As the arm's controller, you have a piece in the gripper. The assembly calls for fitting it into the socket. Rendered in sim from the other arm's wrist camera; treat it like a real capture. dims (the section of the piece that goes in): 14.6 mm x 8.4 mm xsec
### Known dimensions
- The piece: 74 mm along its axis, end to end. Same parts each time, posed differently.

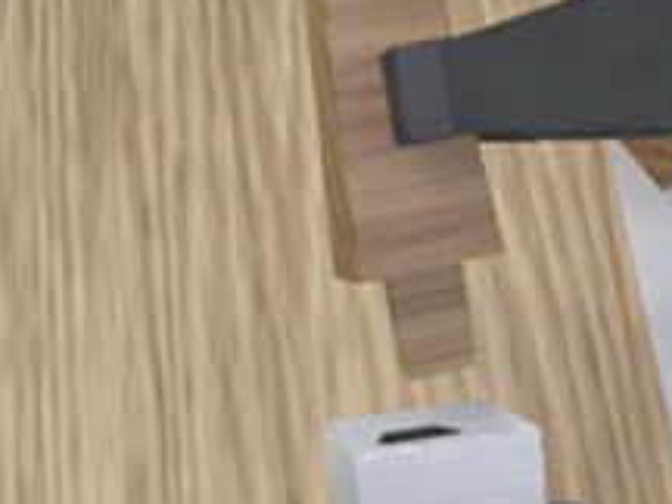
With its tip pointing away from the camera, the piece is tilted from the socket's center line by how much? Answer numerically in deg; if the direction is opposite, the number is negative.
1.8
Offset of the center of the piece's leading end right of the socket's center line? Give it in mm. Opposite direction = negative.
4.7
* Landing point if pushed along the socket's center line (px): (440, 430)

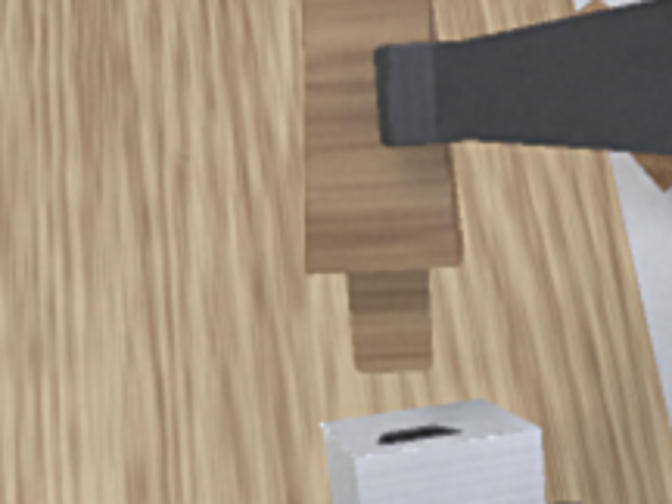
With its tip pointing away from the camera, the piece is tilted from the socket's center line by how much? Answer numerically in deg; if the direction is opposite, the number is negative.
5.0
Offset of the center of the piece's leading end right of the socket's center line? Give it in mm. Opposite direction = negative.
-2.3
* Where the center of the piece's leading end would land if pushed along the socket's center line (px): (402, 431)

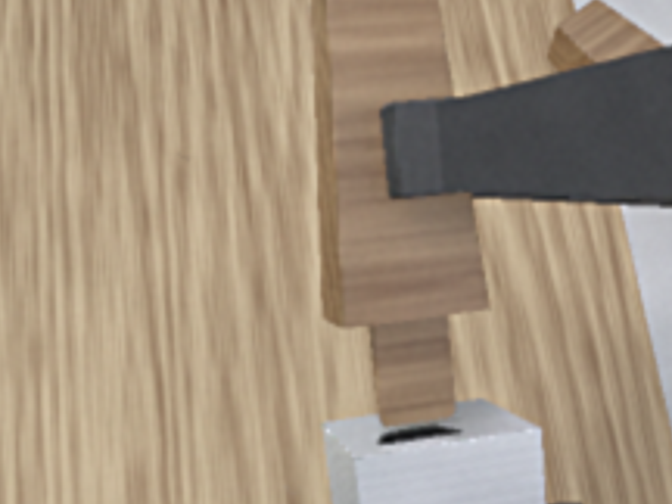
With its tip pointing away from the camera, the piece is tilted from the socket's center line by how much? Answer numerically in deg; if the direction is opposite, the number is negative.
0.0
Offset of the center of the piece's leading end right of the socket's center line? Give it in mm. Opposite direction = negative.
0.0
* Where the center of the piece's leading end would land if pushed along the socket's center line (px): (415, 433)

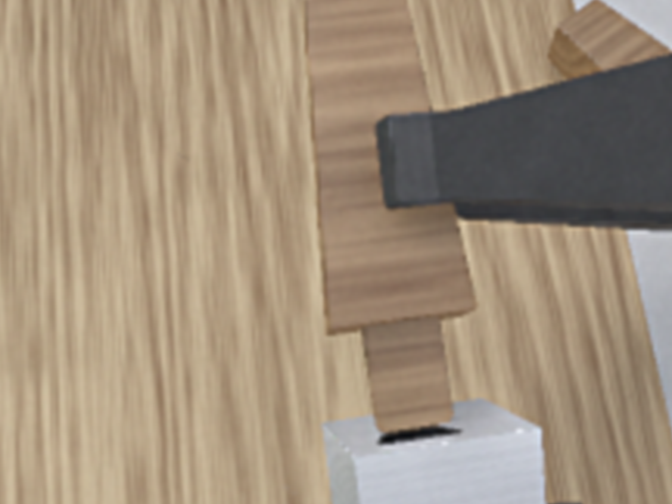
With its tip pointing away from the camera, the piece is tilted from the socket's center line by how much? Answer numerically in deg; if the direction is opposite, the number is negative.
-10.9
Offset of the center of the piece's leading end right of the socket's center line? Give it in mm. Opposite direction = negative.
-0.2
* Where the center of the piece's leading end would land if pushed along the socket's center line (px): (414, 434)

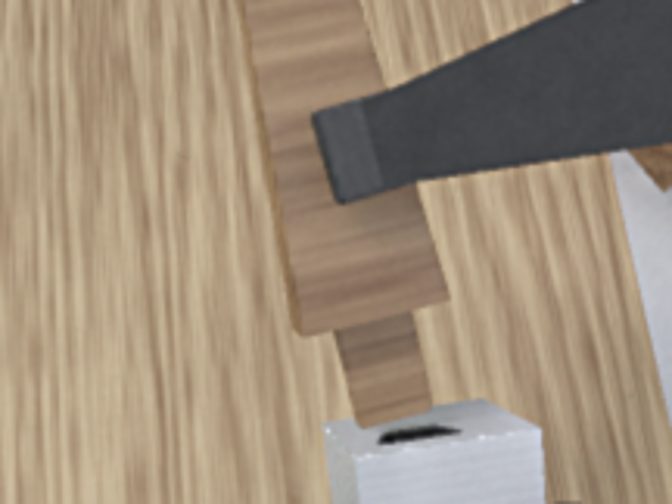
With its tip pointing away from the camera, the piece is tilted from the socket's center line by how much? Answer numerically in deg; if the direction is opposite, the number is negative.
0.6
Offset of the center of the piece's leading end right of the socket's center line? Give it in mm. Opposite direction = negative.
-3.9
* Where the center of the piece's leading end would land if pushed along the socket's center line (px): (394, 436)

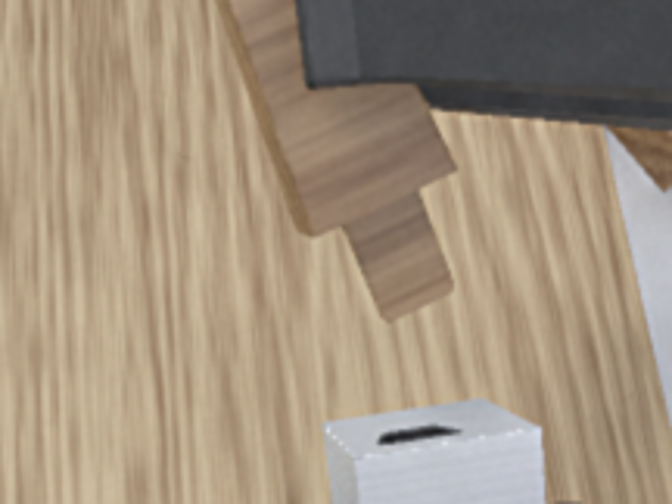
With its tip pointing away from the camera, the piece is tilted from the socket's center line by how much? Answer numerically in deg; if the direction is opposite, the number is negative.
7.0
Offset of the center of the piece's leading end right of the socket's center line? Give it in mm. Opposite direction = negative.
2.4
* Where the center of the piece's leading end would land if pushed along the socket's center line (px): (428, 431)

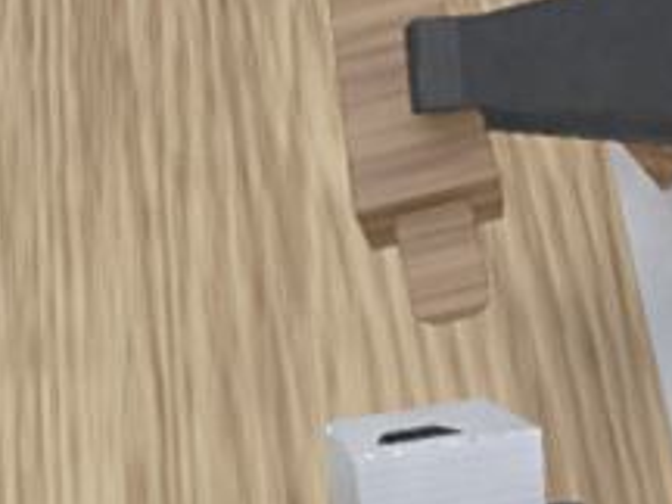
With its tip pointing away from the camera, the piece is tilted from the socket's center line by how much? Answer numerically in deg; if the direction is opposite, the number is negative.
-23.3
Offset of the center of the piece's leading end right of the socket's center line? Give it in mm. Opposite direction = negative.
9.2
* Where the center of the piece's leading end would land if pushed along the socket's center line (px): (464, 426)

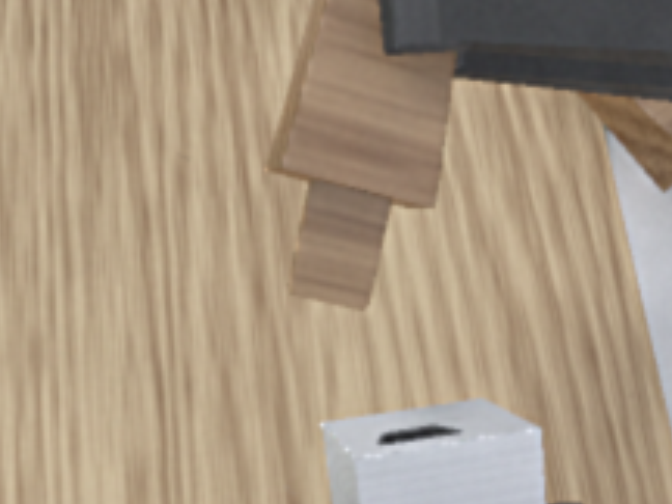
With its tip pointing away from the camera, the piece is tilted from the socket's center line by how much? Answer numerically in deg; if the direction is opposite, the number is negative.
-3.0
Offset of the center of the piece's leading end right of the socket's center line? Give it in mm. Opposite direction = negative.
-13.7
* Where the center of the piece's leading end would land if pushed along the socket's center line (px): (341, 444)
